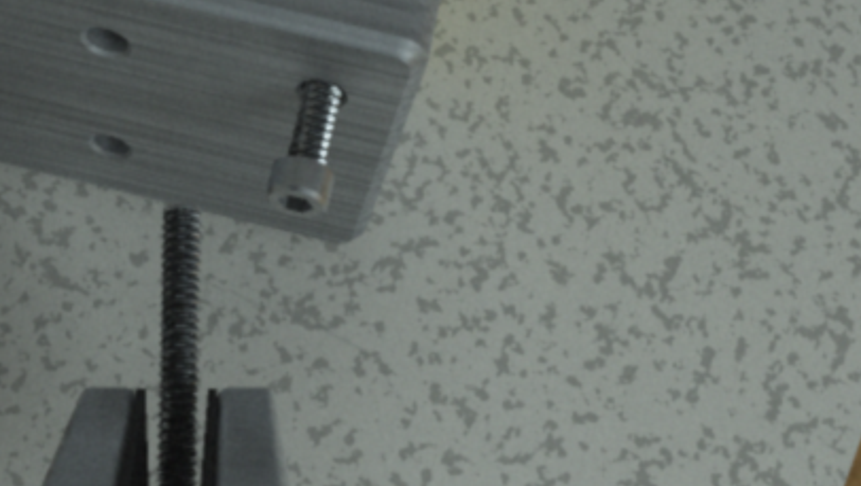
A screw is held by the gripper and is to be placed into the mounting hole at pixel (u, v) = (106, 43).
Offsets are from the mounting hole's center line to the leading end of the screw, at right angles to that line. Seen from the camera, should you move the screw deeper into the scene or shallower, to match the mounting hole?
Shallower
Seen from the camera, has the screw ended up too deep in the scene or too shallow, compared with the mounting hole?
Too deep
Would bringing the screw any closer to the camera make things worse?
No
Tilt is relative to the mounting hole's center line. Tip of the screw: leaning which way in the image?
Left
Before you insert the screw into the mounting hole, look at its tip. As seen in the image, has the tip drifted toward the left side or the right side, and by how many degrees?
The left side, 13.5 degrees
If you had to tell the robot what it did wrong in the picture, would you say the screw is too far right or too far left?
I'd say it's too far right.
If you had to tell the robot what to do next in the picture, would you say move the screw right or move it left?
I'd say move it left.
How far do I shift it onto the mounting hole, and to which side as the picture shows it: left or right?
11.9 mm to the left
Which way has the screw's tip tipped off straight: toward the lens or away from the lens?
Toward the lens, by 3.3°.
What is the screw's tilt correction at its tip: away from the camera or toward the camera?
The tip needs 3.3° away from the camera.
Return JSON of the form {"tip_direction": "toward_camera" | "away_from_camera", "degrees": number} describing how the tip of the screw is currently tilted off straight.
{"tip_direction": "toward_camera", "degrees": 3.3}
